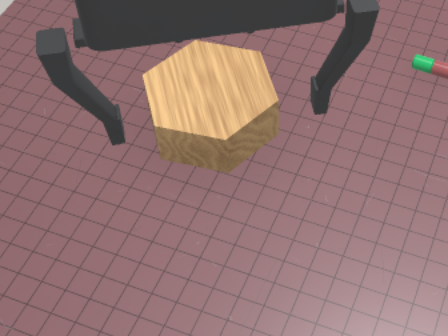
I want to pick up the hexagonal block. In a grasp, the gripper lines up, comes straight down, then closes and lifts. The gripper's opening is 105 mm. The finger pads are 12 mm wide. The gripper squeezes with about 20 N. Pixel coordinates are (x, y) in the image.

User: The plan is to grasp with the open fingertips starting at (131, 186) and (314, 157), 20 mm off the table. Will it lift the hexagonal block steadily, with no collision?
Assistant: No
